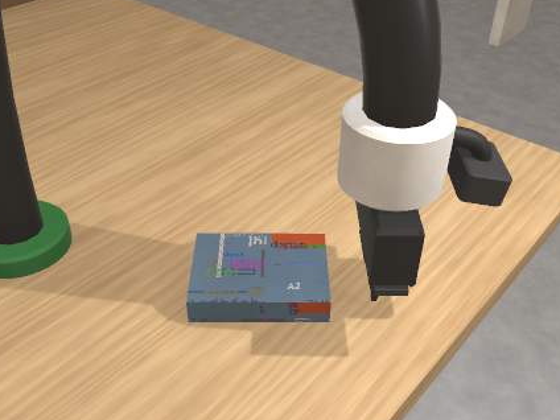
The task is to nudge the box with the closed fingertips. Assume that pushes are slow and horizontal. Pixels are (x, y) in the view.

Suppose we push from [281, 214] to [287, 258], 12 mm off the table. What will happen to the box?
It slides, and turns clockwise by about 15° (seen from above).
